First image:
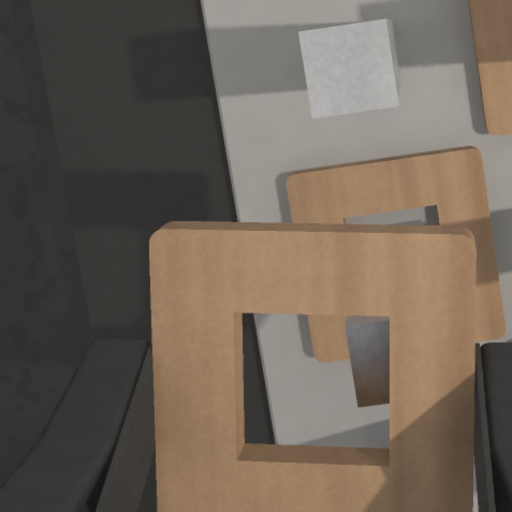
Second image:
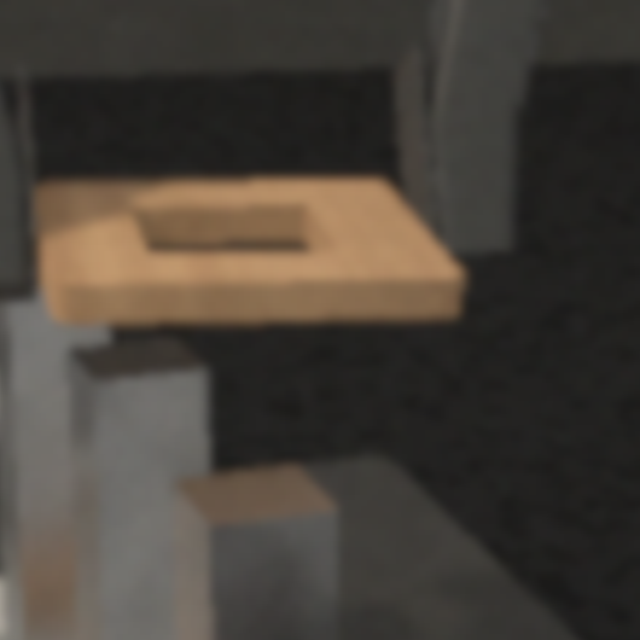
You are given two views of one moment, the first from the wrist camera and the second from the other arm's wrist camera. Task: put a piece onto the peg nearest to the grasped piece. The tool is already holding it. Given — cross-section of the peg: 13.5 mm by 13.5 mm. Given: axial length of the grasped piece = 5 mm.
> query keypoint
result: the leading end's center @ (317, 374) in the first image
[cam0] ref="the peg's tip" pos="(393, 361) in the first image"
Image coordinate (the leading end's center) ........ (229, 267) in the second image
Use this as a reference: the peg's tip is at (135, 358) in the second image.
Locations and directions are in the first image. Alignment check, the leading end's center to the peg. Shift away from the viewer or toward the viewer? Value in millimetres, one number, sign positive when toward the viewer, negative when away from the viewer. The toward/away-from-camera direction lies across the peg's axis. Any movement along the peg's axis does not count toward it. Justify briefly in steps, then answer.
The first image: leading end at (317, 374), peg at (393, 361)
The second image: leading end at (229, 267), peg at (135, 358)
Let g be the gap along the axis, d the offset away from the first image's camera, and s the offset to the right in the first image
s ≈ -11.1 mm
In the first image it looks 2.2 mm out along the axis: 0.4 g + 0.91 d + 0.1 s = 2.2
In the second image it looks 10.2 mm out along the axis: 0.95 g + 0.31 d + 0.01 s = 10.2
Solving: g = 11.3 mm, d = -1.3 mm
Answer: -1.3
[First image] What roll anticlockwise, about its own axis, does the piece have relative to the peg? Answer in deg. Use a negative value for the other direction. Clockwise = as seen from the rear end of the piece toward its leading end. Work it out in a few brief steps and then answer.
Across its leading end, its midline runs from (164, 370) to (473, 379)
Matched to the peg, that would run from (167, 392) to (471, 357)
So it's rolled about 9° clockwise
Answer: -9
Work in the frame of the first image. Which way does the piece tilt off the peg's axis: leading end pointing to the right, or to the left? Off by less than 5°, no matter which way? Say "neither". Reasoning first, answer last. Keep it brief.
Leading end at (317, 374)
10 mm back along its center line: (305, 408)
If it were straight, that would be at (308, 408)
The difference has a component of 3.4 px to the left
At about 7.63 px/mm, that's 3.4 / 7.63 = 0.4 mm
Its rear end leans asin(0.4 / 10) = 2° that way, so its leading end points to the right
Answer: neither
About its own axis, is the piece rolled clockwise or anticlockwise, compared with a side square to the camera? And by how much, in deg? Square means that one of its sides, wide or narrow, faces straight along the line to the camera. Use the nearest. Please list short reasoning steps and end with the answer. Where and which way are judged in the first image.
Across its leading end, its midline runs from (164, 370) to (473, 379)
Square to the camera, that would run from (171, 323) to (464, 427)
So it's rolled about 19° anticlockwise
Answer: anticlockwise, 19°
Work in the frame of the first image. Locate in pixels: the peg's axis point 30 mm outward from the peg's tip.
(390, 465)
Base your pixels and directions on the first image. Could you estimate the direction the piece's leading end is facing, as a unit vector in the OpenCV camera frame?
[0.06, -0.11, 0.99]
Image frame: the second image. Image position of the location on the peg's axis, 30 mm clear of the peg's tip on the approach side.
(129, 107)
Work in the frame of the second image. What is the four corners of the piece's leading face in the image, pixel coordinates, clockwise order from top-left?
(22, 221), (381, 216), (463, 318), (53, 325)
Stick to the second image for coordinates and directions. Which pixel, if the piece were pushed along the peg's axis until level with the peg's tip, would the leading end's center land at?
(230, 360)
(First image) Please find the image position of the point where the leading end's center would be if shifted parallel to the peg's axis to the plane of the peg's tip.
(324, 343)
